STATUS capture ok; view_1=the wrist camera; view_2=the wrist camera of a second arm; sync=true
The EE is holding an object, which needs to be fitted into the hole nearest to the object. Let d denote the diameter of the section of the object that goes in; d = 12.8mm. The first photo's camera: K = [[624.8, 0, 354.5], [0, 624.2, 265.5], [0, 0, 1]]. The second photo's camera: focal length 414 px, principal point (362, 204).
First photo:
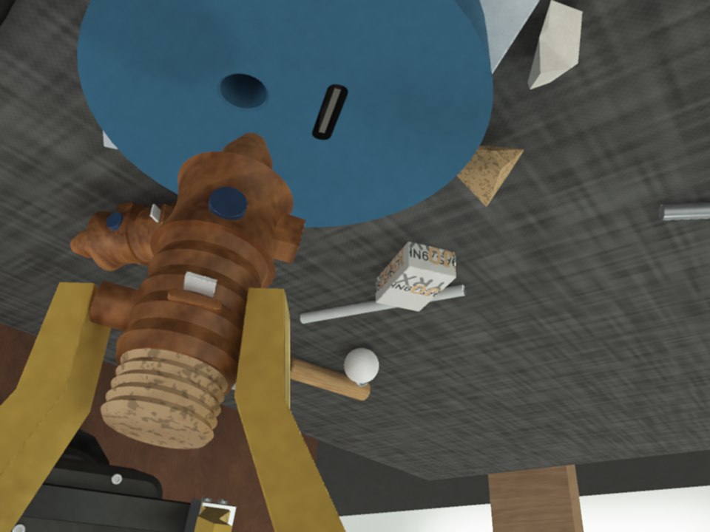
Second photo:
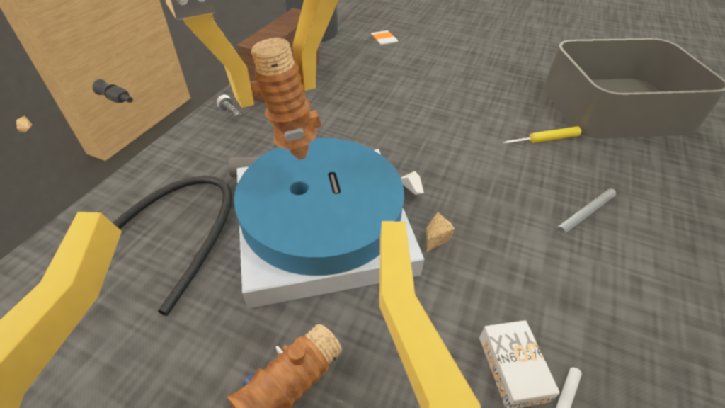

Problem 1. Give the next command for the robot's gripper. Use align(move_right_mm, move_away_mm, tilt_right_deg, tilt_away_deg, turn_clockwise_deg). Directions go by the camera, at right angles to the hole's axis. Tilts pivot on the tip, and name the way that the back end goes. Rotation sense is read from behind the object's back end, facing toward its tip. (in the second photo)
align(-4.0, -6.5, 8, -2, 0)

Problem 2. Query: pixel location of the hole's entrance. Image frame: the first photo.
(243, 93)

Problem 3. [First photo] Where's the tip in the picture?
(253, 142)

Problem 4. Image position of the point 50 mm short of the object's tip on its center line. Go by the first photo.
(196, 309)

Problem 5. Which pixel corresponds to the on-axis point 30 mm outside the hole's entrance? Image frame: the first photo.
(228, 179)

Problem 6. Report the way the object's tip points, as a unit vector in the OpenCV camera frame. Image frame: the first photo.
[0.15, -0.81, 0.57]

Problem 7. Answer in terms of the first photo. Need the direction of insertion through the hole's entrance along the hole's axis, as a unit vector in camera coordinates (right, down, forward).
[0.03, -0.86, 0.50]

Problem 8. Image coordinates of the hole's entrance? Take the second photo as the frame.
(299, 187)

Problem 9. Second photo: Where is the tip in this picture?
(301, 156)

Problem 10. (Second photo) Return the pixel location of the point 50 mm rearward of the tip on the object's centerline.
(282, 89)

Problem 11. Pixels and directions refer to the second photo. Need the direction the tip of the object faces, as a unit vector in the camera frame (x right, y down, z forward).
[0.12, 0.70, 0.71]

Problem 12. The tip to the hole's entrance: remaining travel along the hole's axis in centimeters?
2.17 cm

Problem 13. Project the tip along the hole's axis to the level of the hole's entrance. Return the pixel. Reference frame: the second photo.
(304, 180)

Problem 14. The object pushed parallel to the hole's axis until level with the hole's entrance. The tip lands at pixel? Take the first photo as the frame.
(262, 81)

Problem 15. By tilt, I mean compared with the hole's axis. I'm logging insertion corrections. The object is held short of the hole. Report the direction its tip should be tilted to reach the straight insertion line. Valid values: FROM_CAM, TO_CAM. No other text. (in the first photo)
TO_CAM

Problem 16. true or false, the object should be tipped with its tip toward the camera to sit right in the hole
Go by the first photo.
true
